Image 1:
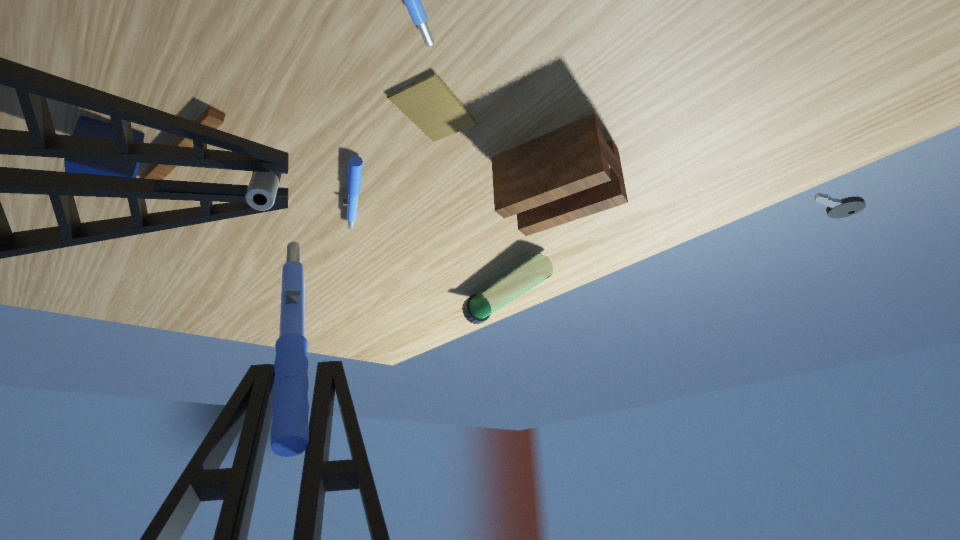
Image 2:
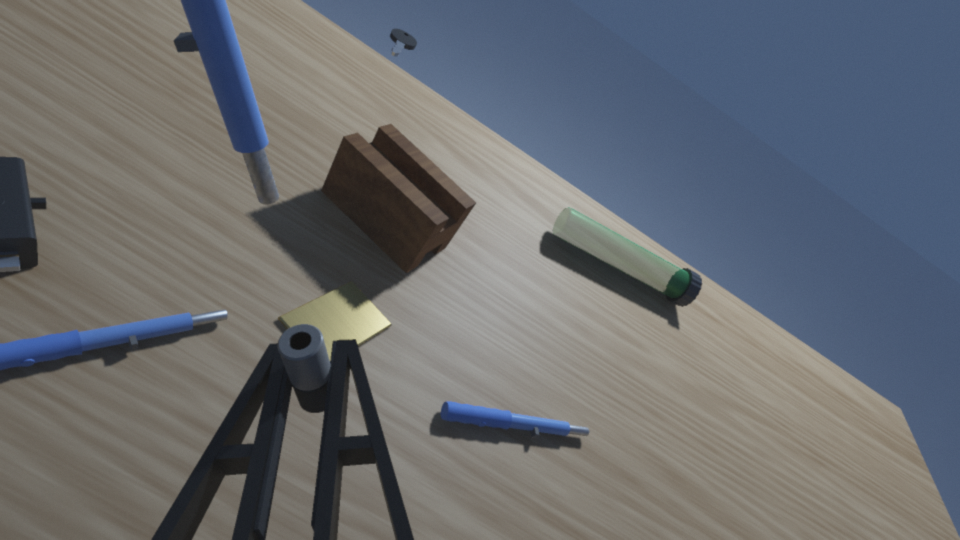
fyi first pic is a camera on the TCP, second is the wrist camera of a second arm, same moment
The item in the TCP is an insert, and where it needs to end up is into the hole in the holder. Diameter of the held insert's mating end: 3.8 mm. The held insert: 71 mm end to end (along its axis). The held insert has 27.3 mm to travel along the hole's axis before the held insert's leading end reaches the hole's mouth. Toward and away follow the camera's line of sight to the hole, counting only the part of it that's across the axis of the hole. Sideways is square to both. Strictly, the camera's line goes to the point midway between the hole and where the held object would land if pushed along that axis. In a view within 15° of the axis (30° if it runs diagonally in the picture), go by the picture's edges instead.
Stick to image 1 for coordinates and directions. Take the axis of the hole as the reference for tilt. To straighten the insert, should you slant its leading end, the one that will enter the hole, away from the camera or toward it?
toward

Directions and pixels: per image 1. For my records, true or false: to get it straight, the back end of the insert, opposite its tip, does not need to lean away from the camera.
False

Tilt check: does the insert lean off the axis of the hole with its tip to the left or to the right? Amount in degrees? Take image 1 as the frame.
Left, 5°

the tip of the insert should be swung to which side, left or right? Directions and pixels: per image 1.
right
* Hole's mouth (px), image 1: [259, 199]
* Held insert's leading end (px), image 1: [293, 246]
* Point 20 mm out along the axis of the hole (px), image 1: [249, 234]
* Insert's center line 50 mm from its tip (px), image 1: [291, 368]
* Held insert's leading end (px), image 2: [269, 199]
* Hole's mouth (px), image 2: [300, 340]
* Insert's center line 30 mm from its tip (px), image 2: [215, 35]
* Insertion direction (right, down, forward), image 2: [-0.06, 0.68, 0.73]
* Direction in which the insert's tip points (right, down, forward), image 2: [0.01, 0.74, 0.67]
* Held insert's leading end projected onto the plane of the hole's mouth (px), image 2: [297, 291]
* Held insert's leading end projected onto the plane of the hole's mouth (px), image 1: [302, 198]
